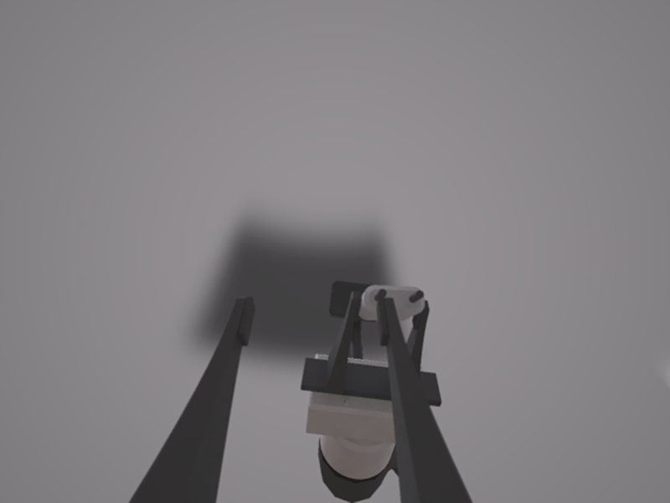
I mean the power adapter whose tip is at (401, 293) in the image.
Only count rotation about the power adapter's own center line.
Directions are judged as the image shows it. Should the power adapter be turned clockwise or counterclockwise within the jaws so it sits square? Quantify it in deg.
5 degrees clockwise

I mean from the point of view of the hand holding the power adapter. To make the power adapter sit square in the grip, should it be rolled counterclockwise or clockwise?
counterclockwise

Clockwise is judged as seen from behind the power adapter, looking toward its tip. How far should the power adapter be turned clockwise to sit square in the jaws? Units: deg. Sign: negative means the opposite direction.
-5
